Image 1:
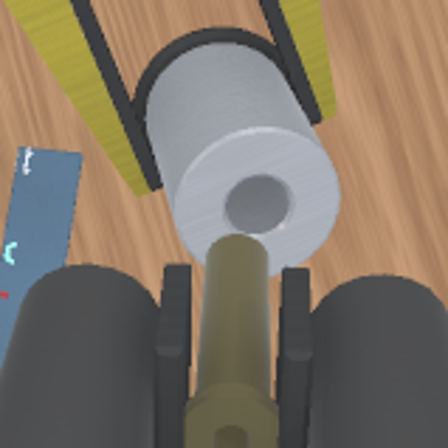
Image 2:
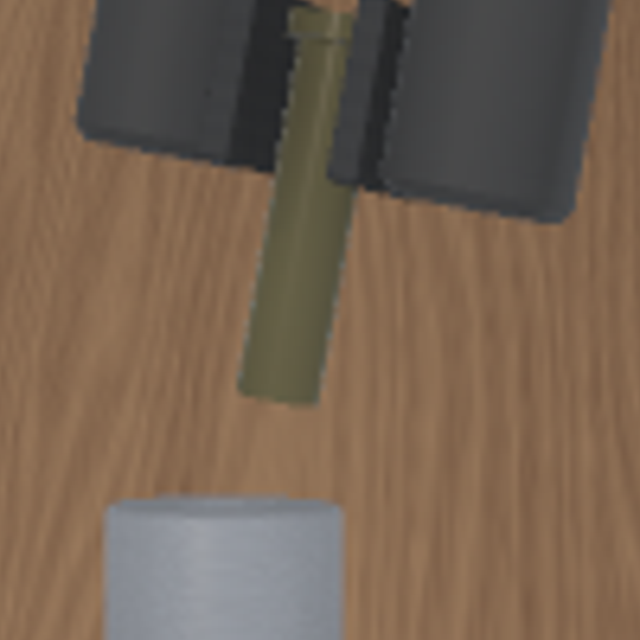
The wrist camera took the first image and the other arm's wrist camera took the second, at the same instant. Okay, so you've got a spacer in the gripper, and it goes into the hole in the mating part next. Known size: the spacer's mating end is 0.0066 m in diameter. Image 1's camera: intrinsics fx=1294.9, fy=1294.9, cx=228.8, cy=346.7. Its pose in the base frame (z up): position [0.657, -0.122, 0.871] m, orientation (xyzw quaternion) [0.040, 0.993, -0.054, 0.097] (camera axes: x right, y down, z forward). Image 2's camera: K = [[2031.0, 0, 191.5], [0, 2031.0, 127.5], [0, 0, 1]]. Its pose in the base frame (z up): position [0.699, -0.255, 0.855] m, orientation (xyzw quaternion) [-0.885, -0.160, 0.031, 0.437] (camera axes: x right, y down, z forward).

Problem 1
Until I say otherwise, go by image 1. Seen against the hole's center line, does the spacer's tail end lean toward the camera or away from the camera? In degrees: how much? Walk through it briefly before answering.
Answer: Tip at [237, 262]
20 mm back along its center line: [233, 373]
If it were straight, that would be at [277, 371]
The difference has a component of 12.0 px toward the camera
At about 9.1 px/mm, that's 12.0 / 9.1 = 1.3 mm
Its tail end leans asin(1.3 / 20) = 4° that way, so its tip points away from the camera
=> toward, 4°
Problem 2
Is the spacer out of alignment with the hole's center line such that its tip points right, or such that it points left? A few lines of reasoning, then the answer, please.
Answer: Tip at [237, 262]
20 mm back along its center line: [233, 373]
If it were straight, that would be at [277, 371]
The difference has a component of 41.2 px left
At about 11.24 px/mm, that's 41.2 / 11.24 = 3.7 mm
Its tail end leans asin(3.7 / 20) = 11° that way, so its tip points right
=> right
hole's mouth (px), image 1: [258, 207]
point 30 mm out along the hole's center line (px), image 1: [324, 363]
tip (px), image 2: [276, 398]
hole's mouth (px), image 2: [223, 504]
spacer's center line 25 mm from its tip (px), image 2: [334, 80]
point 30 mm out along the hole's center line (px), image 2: [222, 114]
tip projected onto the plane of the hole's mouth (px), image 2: [277, 504]
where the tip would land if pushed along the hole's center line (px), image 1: [223, 225]
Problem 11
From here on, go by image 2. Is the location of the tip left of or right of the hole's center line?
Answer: right
